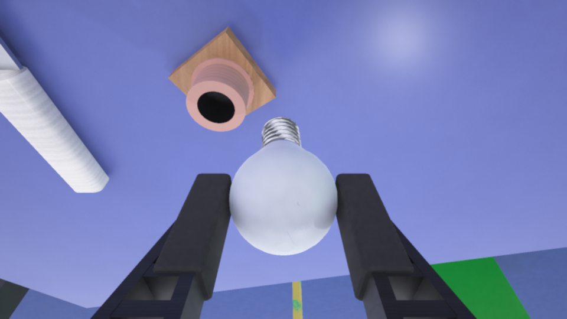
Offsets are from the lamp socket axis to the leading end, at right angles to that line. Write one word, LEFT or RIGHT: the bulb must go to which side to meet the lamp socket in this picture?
LEFT
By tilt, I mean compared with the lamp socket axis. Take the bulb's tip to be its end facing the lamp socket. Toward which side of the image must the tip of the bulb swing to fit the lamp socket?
Right
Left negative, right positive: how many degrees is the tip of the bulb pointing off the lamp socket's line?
-2°
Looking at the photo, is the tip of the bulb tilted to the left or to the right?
To the left.
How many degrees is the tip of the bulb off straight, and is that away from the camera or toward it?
2°, away from the camera
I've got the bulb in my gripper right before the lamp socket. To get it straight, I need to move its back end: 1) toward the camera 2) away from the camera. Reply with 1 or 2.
2
